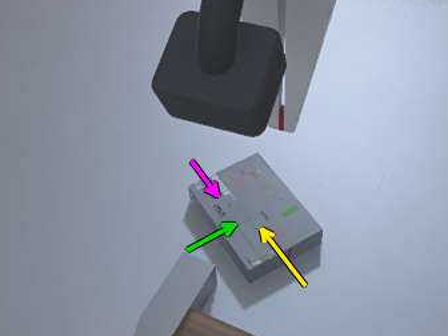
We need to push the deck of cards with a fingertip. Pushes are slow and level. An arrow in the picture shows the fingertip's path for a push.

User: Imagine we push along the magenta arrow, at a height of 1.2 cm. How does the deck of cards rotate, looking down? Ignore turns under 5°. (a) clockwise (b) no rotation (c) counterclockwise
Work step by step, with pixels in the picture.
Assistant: The push goes from [192, 162] to [217, 195].
In the picture, it goes mostly down.
The center of mass is at [253, 214].
The push's line passes left of the center of mass.
Pushing down, left of the center of mass, turns it counterclockwise.
Answer: c
